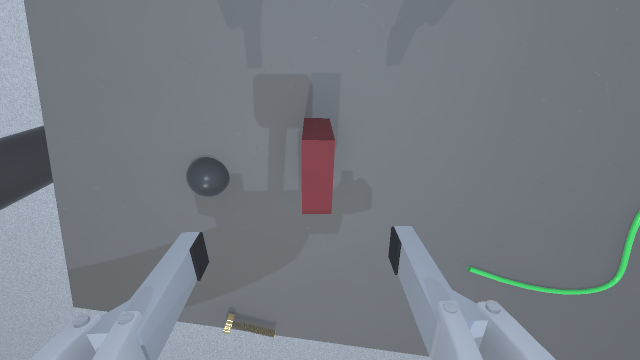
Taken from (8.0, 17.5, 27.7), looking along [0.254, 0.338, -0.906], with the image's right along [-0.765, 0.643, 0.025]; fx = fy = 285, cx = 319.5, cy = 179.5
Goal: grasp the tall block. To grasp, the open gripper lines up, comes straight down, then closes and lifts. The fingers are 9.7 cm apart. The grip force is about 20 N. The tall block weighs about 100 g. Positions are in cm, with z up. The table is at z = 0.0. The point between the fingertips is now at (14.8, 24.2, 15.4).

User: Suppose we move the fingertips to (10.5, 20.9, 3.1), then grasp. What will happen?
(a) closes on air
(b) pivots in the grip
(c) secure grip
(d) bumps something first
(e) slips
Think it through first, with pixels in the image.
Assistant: Open fingertips: (258, 102) and (373, 100)
Their height above the table: 3.1 cm
Way in: clear.
Between the pads: nothing. They close 1.1 cm to the side of it.
Answer: a

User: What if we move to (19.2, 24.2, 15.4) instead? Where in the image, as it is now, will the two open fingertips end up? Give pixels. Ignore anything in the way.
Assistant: (153, 288) and (325, 283)

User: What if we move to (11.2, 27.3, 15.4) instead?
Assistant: (295, 247) and (476, 242)

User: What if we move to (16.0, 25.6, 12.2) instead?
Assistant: (227, 238) and (374, 234)

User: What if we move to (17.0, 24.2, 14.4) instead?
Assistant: (185, 257) and (353, 252)

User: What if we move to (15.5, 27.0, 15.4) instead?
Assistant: (236, 284) and (406, 279)

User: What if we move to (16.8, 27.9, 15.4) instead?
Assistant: (231, 303) and (395, 298)

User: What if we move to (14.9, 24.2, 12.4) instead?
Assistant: (221, 217) and (376, 212)

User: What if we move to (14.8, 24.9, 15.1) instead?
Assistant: (218, 251) and (395, 246)
